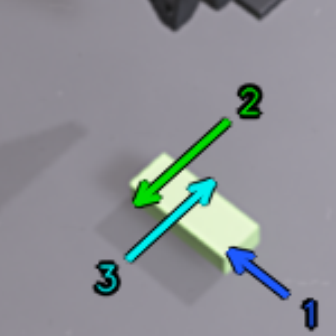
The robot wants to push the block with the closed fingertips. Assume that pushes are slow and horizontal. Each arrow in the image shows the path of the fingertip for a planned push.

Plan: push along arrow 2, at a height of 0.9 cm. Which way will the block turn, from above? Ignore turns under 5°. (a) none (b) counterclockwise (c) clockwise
b
